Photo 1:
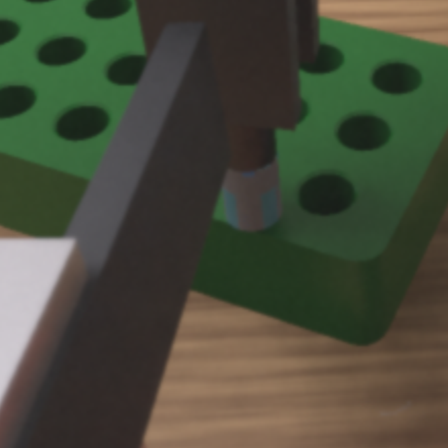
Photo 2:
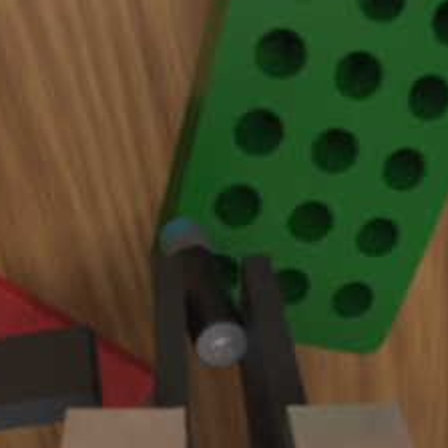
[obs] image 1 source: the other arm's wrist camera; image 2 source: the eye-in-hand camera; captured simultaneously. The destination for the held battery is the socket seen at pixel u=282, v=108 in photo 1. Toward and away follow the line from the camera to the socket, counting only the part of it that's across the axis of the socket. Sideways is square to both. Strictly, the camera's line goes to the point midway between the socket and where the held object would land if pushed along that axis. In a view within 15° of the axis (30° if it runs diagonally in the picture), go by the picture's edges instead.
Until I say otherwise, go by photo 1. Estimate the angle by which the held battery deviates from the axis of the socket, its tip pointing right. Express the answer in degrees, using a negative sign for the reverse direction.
-2
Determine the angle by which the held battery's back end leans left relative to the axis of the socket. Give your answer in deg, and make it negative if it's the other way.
-2
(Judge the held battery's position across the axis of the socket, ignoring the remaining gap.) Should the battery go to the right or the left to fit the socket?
It should go to the right.
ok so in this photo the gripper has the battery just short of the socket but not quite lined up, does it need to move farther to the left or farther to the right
farther to the right
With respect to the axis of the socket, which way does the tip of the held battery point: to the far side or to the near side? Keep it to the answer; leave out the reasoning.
near side
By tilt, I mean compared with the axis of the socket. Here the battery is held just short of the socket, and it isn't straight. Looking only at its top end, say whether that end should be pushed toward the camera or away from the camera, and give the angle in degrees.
Toward the camera, 5°
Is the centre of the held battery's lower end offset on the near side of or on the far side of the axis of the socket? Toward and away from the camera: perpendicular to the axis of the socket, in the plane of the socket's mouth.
near side
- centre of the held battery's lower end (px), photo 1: (253, 213)
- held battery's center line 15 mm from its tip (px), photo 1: (247, 150)
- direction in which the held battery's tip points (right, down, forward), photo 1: [0.00, 0.81, 0.59]
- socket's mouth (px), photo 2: (311, 223)
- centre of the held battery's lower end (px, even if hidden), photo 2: (181, 237)
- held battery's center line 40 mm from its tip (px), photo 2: (217, 333)
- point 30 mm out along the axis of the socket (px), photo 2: (345, 287)
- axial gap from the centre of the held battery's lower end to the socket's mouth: 2 mm
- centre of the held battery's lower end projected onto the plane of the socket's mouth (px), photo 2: (180, 233)
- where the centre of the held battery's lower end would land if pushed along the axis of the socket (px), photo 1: (255, 220)
